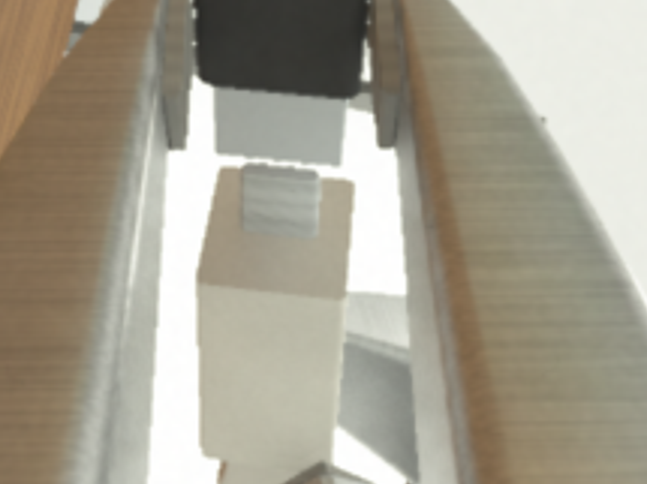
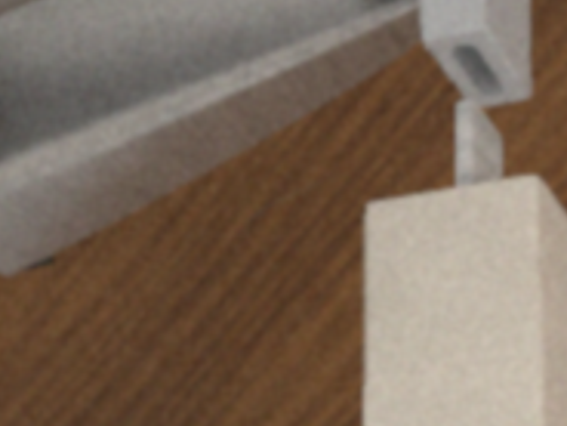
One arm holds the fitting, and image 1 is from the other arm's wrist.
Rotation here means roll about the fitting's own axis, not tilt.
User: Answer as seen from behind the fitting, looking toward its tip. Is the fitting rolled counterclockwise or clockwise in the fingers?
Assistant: counterclockwise
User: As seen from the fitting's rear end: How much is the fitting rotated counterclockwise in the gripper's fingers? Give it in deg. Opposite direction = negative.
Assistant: 21
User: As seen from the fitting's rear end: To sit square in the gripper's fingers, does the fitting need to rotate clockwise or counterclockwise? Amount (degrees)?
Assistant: clockwise, 21°
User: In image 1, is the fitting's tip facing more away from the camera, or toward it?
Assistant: toward
